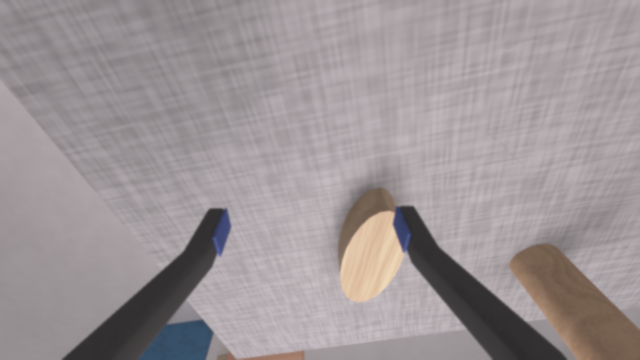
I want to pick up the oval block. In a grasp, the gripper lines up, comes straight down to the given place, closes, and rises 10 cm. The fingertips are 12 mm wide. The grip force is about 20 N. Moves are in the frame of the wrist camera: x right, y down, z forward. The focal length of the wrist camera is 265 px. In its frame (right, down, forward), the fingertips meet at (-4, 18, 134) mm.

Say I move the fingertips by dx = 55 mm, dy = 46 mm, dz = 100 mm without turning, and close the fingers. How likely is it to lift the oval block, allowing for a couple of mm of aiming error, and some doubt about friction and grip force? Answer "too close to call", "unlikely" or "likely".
likely

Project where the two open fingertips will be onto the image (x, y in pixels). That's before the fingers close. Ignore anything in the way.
(330, 253) and (423, 251)

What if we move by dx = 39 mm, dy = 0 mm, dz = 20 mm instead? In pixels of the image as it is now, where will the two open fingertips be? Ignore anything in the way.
(308, 212) and (451, 210)

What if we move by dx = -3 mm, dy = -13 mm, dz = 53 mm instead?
(251, 188) and (368, 186)

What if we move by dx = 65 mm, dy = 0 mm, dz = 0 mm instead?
(358, 217) and (520, 215)

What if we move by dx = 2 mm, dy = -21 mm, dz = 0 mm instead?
(233, 176) and (397, 174)

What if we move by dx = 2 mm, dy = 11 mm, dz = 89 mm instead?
(268, 215) and (366, 214)

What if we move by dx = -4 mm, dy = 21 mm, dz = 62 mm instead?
(252, 234) and (365, 232)

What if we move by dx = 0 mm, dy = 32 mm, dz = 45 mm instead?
(252, 254) and (375, 252)

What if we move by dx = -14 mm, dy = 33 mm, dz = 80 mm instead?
(246, 244) and (349, 242)
